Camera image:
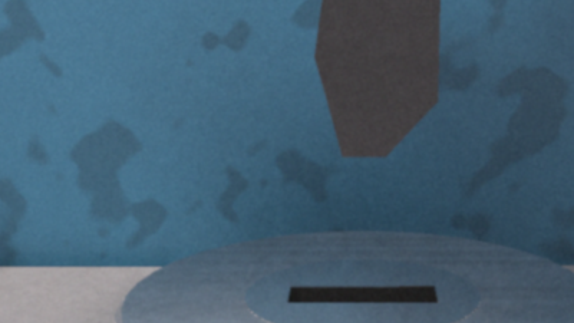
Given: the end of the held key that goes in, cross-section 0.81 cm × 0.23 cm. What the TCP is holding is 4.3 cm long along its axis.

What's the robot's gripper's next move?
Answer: It's lined up and straight, so slide it straight in.
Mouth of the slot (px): [362, 295]
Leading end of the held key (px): [364, 153]
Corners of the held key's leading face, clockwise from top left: [342, 149], [384, 148], [385, 157], [342, 157]
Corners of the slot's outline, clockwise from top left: [290, 287], [434, 286], [438, 303], [287, 303]
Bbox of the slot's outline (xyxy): [287, 286, 438, 303]
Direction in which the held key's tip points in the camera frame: [0.01, 0.92, 0.40]
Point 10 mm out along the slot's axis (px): [362, 125]
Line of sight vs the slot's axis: 71 deg
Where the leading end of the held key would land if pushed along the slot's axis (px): [364, 295]
